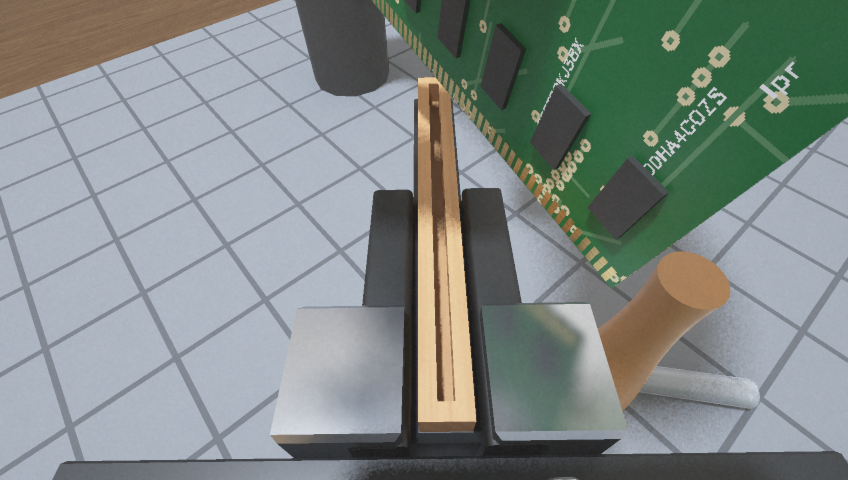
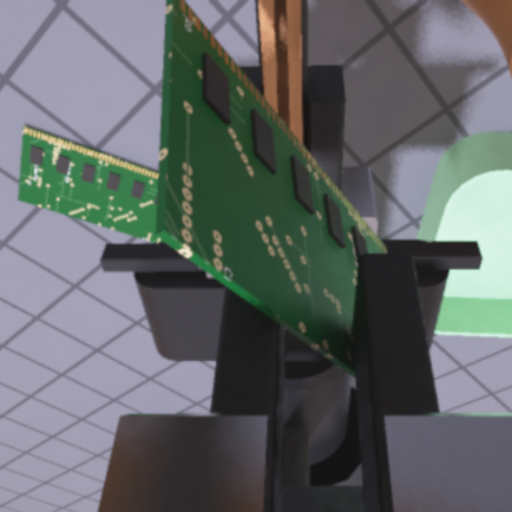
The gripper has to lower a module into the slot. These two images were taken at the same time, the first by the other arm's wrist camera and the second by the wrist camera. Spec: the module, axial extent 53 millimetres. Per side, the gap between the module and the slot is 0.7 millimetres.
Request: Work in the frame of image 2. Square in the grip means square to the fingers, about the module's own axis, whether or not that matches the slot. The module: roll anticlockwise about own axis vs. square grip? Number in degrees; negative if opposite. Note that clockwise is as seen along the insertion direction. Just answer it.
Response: 31
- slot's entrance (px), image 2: (284, 134)
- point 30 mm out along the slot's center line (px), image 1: (439, 74)
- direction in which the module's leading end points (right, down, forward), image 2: [-0.09, -0.86, 0.49]
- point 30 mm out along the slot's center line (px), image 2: (281, 207)
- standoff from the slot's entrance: 19 mm
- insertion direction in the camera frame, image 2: [0.01, -0.77, 0.63]
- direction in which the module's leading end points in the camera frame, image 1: [-0.08, 0.46, 0.89]
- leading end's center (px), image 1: (463, 106)
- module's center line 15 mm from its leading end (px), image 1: (477, 40)
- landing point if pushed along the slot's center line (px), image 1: (458, 174)

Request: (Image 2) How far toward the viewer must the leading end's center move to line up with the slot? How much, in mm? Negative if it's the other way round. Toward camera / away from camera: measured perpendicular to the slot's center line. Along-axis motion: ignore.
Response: -7

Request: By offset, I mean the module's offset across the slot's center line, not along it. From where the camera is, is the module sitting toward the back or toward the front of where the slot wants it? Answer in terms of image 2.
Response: front
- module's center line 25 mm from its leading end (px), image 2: (315, 236)

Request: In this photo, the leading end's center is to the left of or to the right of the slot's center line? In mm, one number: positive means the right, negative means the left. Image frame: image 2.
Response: 5

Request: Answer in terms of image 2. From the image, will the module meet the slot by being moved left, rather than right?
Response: Yes
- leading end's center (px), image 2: (304, 151)

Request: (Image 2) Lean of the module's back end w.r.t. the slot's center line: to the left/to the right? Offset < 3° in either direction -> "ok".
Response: right
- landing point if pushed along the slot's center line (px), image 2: (304, 108)

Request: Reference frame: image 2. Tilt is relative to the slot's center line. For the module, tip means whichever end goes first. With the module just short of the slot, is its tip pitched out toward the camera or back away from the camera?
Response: Out toward the camera

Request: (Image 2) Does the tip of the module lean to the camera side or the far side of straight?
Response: It leans to the camera side, by 10°.
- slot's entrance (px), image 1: (438, 196)

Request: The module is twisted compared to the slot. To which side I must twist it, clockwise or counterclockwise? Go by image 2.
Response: Clockwise

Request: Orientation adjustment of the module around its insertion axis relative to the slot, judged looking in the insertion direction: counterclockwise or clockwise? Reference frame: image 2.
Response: clockwise
